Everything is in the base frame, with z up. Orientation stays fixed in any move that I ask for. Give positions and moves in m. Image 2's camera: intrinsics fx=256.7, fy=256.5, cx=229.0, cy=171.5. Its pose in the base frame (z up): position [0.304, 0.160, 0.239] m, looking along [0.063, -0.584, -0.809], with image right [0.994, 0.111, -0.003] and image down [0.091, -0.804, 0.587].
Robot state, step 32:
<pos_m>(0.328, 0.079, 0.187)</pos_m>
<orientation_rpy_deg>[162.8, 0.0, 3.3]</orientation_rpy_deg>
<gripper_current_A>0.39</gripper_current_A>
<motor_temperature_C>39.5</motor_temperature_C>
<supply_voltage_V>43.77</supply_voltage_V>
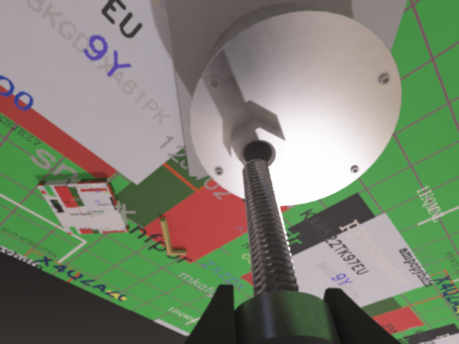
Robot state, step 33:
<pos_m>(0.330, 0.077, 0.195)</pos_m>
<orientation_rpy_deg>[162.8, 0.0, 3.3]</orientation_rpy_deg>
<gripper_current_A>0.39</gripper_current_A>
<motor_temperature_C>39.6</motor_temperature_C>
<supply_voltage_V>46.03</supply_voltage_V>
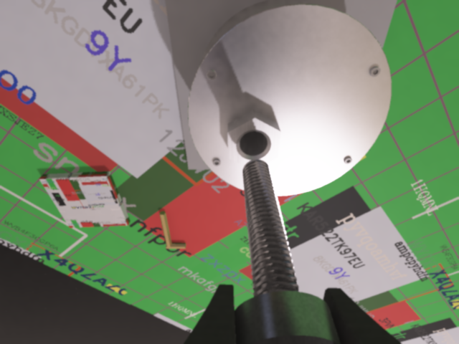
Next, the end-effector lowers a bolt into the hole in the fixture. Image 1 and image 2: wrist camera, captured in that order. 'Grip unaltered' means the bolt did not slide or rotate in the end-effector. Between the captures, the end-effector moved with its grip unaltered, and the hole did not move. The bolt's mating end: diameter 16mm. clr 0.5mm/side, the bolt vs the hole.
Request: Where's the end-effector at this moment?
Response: (0.330, 0.077, 0.195)
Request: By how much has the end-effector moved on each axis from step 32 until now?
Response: (0.002, -0.002, 0.008)
